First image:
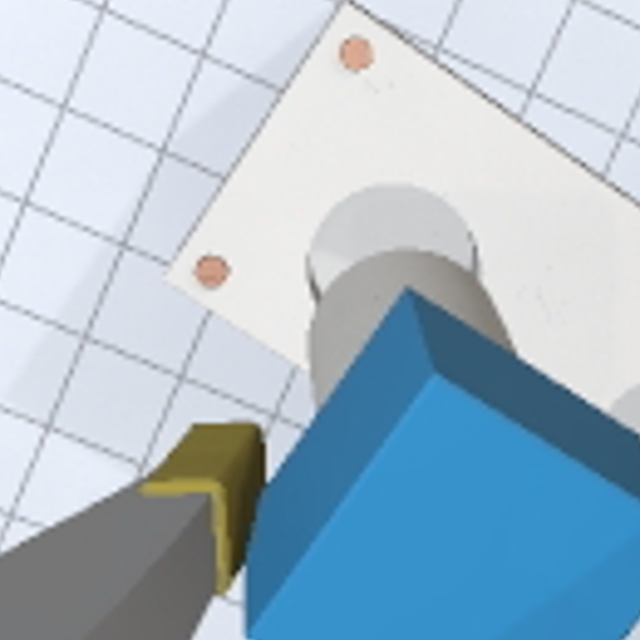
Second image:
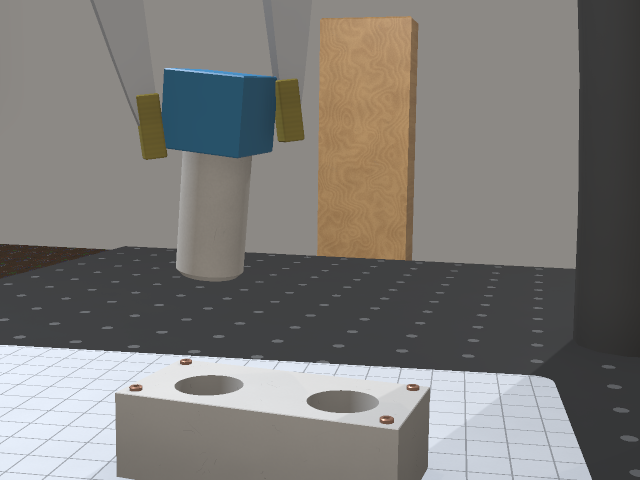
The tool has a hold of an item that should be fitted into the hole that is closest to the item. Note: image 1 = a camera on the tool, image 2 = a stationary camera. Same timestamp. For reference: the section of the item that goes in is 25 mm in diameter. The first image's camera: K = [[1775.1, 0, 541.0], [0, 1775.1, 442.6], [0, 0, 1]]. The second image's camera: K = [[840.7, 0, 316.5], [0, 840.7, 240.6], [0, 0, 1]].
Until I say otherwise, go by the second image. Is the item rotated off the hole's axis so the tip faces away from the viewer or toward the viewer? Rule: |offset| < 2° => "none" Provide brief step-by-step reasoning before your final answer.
If it were straight, the item would be seen about 80° from end-on
It's seen about 75° from end-on
Its back end leans 80 - 75 = 5° toward the viewer, so its tip points away from the viewer
So: Away
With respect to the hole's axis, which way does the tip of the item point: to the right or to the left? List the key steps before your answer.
Tip at (209, 273)
50 mm back along its center line: (218, 140)
If it were straight, that would be at (208, 138)
The difference has a component of 9.4 px to the right
At about 2.77 px/mm, that's 9.4 / 2.77 = 3.4 mm
Its back end leans asin(3.4 / 50) = 4° that way, so its tip points to the left
So: Left
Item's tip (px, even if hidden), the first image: (404, 338)
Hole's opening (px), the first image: (393, 269)
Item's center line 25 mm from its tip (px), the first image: (423, 405)
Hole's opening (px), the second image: (209, 384)
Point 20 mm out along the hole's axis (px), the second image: (208, 333)
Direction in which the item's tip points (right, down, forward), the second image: [-0.09, 0.97, 0.21]
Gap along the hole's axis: 43.3 mm
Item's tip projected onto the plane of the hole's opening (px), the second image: (209, 386)
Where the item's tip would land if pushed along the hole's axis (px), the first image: (394, 279)
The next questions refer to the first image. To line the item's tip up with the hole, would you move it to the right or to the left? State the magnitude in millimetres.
0.0 mm
